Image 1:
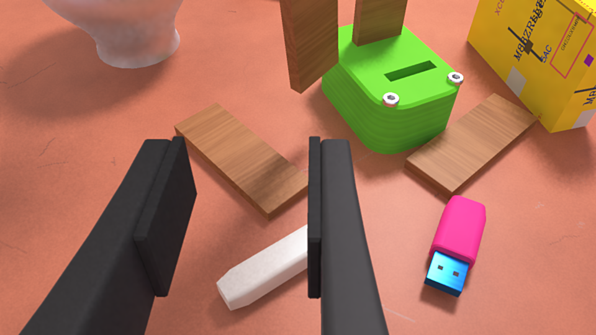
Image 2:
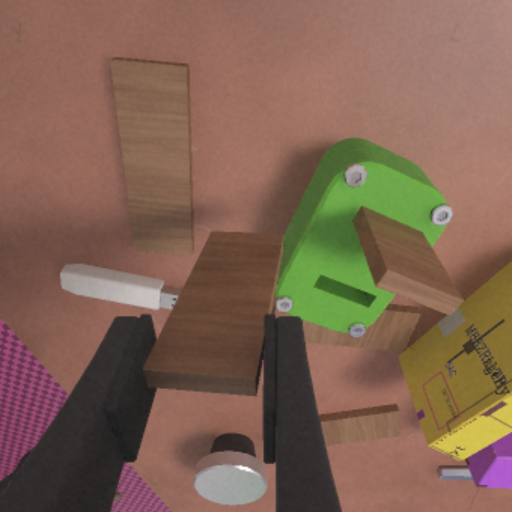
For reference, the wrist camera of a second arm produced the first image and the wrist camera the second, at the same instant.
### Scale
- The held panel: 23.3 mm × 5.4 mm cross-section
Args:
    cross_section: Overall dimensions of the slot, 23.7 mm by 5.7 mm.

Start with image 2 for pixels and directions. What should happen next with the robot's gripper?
Tilt the held panel's back end 6 deg right, pivoting on its tip. Roll it 23 deg clockwise, as seen from its back end. Shift the held panel 32 mm right and 28 mm away from the camera. Then slide it straight in.
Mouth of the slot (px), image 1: [410, 70]
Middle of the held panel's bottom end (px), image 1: [315, 75]
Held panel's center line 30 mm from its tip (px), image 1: [310, 9]
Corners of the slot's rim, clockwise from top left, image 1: [383, 74], [429, 60], [437, 67], [390, 82]
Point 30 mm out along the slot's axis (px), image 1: [425, 5]
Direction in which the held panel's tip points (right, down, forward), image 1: [0.08, 0.60, 0.80]
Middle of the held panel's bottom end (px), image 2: [247, 240]
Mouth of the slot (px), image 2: [345, 291]
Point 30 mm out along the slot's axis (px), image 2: [358, 345]
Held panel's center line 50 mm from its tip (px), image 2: [215, 336]
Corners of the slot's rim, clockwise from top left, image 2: [320, 274], [377, 296], [368, 307], [313, 286]
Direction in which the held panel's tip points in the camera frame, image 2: [0.13, -0.64, 0.76]
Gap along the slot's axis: 6 mm
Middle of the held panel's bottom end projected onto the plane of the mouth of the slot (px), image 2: [248, 232]
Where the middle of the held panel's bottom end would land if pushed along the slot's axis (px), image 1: [314, 86]
